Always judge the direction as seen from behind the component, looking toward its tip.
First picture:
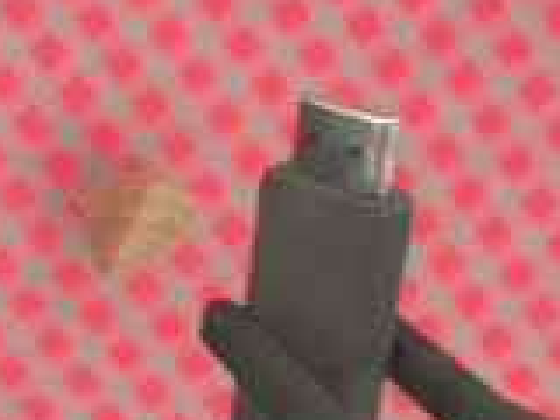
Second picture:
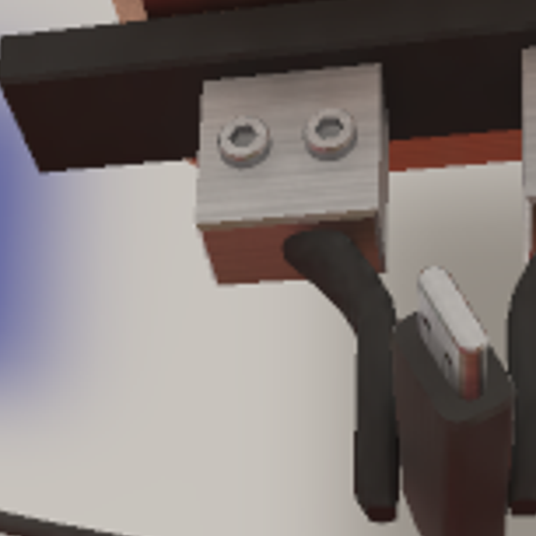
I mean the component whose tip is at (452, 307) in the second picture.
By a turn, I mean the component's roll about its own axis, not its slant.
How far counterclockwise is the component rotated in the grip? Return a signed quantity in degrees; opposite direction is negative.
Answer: -27
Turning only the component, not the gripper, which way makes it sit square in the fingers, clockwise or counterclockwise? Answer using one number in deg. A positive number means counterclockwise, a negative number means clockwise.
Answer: 27
